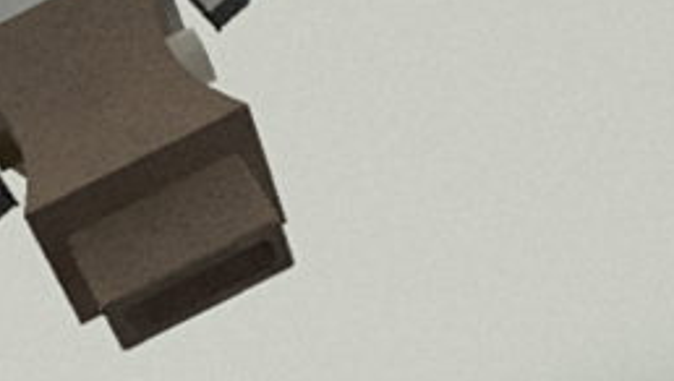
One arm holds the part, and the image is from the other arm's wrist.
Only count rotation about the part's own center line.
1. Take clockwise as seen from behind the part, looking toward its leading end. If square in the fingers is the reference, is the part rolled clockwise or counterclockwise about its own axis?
counterclockwise
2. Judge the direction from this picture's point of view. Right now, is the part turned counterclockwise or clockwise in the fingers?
clockwise
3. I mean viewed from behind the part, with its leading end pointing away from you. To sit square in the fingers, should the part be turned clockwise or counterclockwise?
clockwise
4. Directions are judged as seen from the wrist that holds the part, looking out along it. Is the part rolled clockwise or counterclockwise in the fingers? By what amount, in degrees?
14.0 degrees counterclockwise
